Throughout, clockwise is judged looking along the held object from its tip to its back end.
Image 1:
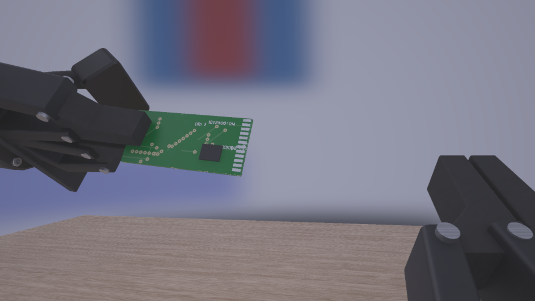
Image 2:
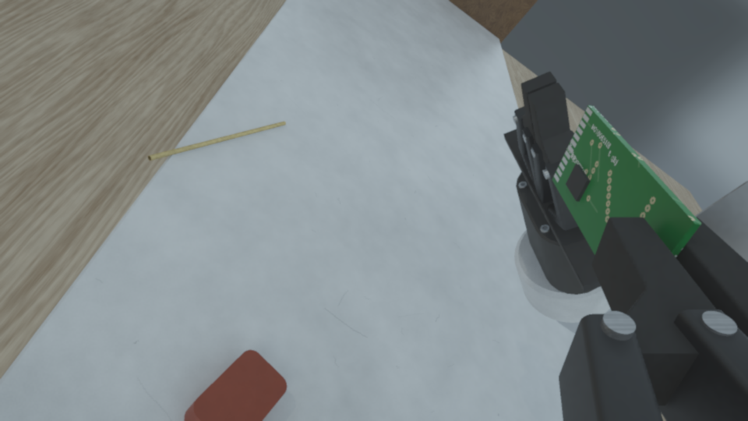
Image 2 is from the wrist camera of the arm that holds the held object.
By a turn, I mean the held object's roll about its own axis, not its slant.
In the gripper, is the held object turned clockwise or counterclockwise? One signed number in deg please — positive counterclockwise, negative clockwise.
10
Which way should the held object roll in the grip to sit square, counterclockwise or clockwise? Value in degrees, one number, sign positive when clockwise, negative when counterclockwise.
10
